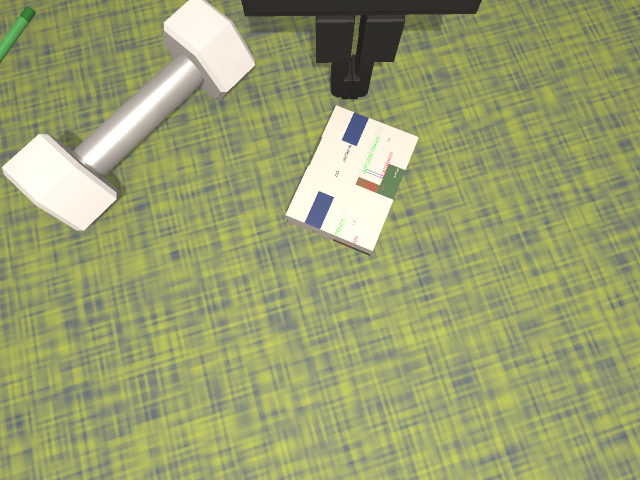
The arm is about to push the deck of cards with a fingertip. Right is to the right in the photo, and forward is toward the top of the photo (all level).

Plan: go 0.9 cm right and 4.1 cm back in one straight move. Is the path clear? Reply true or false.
false
